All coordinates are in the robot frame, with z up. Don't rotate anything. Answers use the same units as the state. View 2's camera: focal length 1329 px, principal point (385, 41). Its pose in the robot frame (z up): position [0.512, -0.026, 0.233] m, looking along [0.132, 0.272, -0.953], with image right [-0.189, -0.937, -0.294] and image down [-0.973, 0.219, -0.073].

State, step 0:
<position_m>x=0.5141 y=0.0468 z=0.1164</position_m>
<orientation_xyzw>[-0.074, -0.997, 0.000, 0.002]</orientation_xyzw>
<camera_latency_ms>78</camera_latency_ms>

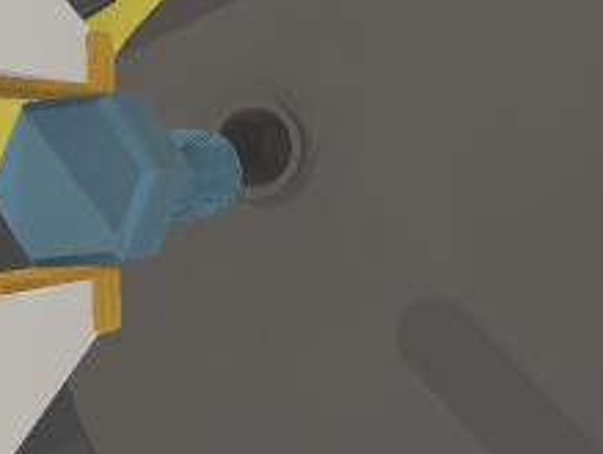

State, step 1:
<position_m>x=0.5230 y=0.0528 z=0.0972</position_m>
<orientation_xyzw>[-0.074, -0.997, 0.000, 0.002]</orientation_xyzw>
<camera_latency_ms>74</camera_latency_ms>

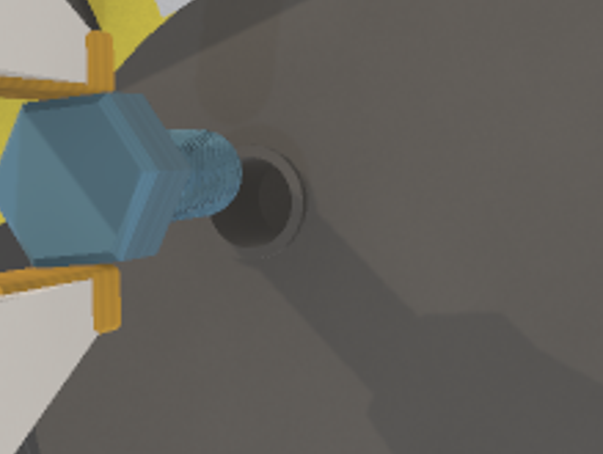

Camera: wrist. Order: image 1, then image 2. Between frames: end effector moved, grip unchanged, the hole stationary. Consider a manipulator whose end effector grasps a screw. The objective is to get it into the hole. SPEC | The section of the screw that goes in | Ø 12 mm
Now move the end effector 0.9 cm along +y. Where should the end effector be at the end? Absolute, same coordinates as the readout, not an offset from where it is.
x=0.5230 y=0.0618 z=0.0972
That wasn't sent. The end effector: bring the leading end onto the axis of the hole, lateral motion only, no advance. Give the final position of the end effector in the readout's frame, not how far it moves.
x=0.5180 y=0.0489 z=0.0972
